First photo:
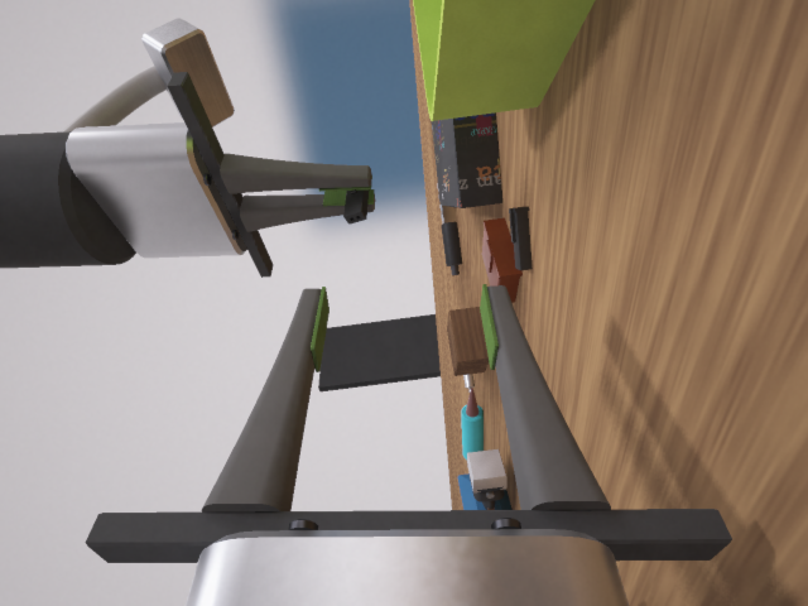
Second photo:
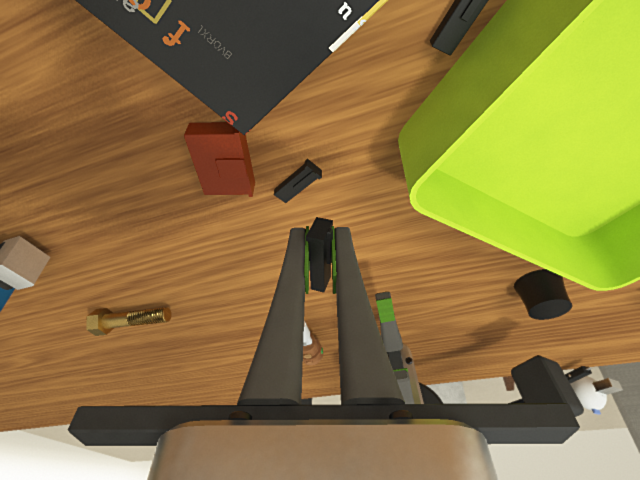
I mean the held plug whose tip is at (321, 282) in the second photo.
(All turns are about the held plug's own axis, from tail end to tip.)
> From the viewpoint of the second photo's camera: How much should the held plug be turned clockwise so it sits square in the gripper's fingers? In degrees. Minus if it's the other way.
-19
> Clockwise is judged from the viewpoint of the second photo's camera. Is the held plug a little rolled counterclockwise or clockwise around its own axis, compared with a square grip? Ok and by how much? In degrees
19° clockwise
